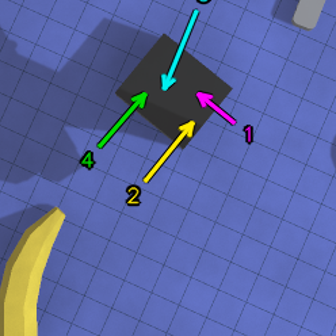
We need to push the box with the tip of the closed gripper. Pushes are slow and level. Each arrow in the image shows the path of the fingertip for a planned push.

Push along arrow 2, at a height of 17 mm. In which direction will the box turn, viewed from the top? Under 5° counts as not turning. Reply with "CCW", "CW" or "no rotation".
CCW
